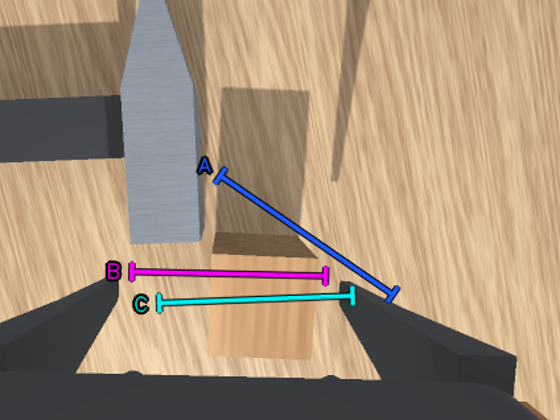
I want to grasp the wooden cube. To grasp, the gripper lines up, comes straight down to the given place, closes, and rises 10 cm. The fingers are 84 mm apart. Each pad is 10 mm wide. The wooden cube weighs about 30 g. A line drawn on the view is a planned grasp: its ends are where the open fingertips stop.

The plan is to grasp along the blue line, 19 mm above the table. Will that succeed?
No.
